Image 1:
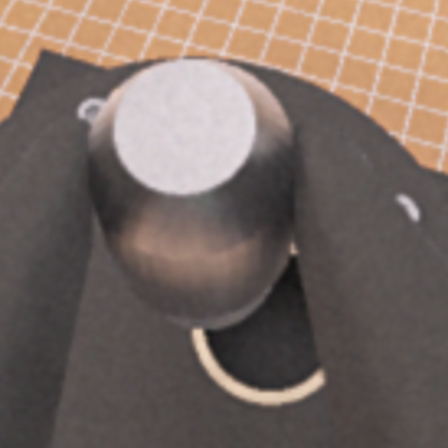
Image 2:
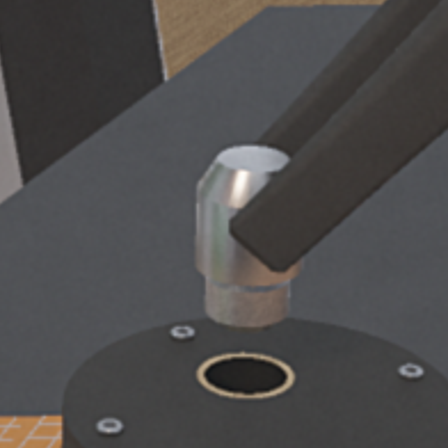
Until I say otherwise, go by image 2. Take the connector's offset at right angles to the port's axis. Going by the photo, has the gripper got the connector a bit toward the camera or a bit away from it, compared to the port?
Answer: A bit toward the camera, 7.8 mm.
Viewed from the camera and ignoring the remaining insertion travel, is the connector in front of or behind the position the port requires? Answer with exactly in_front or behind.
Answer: in_front
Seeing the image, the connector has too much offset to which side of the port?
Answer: The left
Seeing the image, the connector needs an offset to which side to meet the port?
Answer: The right
